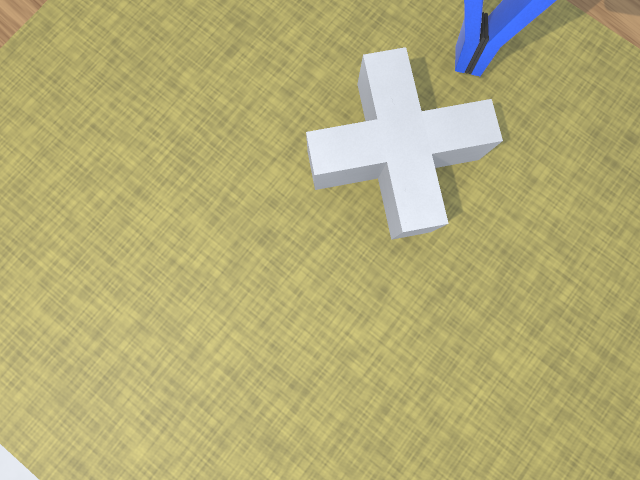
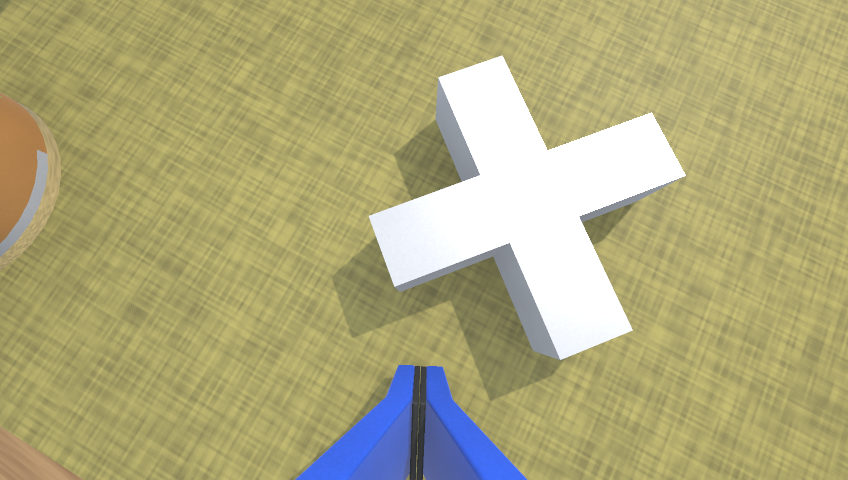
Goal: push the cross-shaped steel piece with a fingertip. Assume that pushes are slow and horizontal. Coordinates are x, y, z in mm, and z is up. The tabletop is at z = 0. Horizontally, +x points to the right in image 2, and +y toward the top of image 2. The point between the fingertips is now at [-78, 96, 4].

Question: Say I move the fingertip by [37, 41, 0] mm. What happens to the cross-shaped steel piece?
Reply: It slides, and turns counterclockwise by about 20° (seen from above).

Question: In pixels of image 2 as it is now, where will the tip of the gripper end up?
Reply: [531, 268]

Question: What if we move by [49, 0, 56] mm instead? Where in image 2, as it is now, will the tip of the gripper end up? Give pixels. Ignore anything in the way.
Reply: [711, 475]
